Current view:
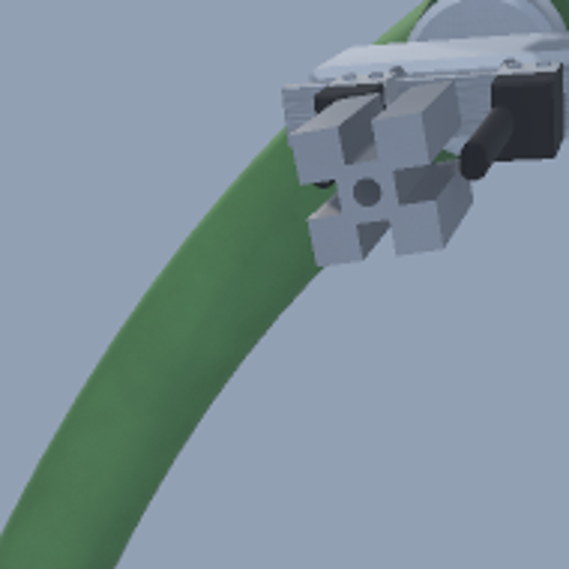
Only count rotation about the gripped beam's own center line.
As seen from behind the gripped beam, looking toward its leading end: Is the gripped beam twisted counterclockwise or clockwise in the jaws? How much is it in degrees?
clockwise, 5.8°

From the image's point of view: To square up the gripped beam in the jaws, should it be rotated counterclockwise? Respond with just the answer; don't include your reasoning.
no

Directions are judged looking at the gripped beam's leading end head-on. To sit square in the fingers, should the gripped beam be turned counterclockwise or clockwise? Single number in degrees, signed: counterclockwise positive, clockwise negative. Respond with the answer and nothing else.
-5.8

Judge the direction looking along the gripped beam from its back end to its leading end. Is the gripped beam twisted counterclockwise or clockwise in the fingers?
clockwise
